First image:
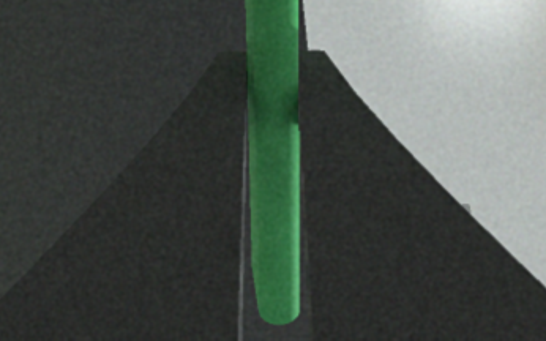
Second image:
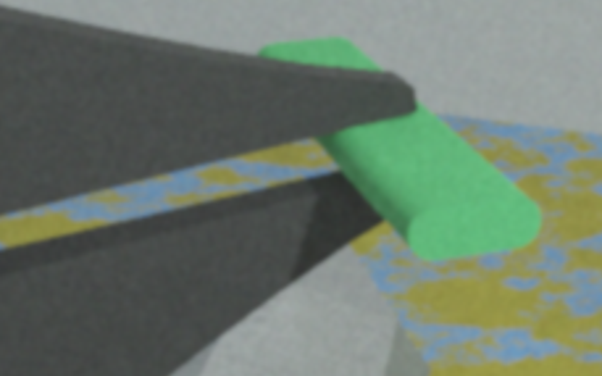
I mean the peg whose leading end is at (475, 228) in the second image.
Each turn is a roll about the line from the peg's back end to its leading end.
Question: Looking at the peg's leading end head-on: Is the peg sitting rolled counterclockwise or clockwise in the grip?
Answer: clockwise

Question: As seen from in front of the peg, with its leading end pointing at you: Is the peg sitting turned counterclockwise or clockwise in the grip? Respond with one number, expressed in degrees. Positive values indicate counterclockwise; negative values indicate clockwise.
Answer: -7

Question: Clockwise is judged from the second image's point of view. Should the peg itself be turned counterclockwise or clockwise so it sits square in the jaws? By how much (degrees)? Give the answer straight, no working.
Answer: counterclockwise, 7 degrees
